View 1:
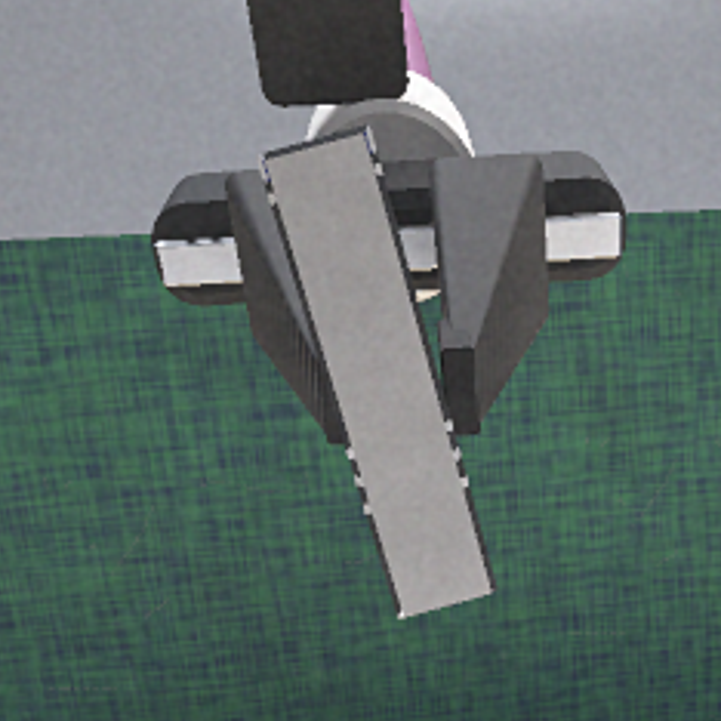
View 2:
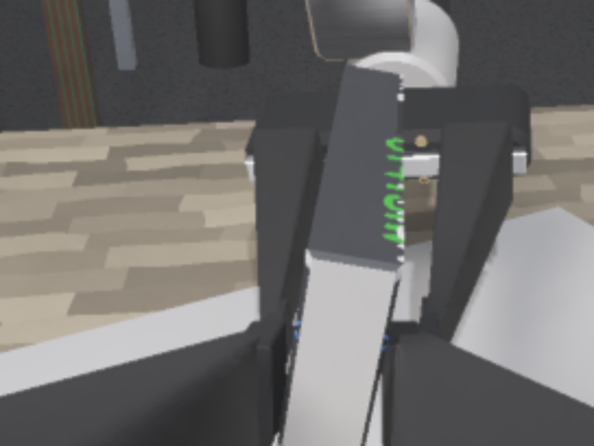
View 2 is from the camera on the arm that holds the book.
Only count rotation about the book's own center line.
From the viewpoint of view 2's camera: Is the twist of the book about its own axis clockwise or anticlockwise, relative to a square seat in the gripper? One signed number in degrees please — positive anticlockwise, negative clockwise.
-10.6

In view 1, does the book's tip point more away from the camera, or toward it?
Toward
